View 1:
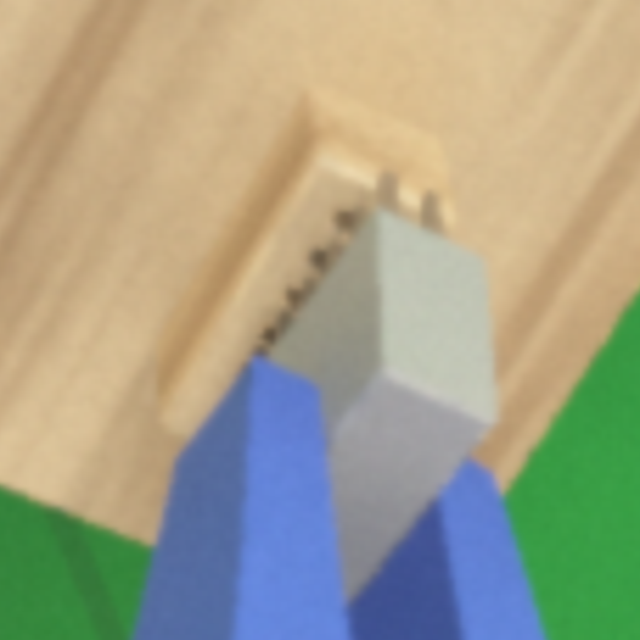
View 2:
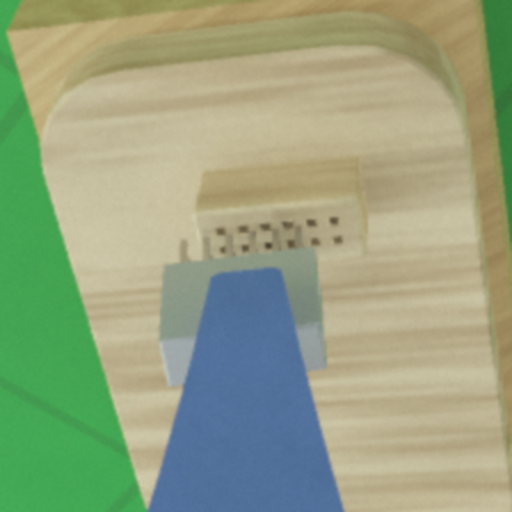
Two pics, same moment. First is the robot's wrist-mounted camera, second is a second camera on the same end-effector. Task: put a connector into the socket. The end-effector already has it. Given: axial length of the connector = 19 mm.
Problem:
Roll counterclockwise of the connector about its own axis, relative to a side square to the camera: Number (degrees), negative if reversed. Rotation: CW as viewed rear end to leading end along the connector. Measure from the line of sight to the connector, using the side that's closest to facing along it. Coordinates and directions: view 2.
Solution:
8
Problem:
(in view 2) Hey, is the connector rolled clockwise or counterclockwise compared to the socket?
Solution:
clockwise
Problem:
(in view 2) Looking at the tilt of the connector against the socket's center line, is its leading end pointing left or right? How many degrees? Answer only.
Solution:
left, 6°
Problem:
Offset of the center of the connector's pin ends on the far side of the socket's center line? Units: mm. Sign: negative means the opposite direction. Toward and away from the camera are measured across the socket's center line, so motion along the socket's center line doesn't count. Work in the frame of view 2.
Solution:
1
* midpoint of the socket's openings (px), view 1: (305, 327)
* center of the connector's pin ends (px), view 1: (343, 275)
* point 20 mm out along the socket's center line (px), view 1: (329, 548)
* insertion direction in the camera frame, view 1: [-0.03, -0.45, 0.89]
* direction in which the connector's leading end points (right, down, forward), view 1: [0.02, -0.53, 0.85]
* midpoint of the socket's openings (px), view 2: (278, 236)
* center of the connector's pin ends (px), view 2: (242, 244)
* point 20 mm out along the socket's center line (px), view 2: (262, 355)
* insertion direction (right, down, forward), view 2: [0.13, -0.55, 0.83]
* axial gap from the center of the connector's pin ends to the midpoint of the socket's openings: 1 mm
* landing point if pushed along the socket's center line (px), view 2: (243, 239)
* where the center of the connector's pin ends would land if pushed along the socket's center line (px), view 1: (342, 266)
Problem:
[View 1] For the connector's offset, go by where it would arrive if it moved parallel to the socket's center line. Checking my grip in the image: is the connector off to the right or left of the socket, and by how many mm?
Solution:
Right, 2 mm
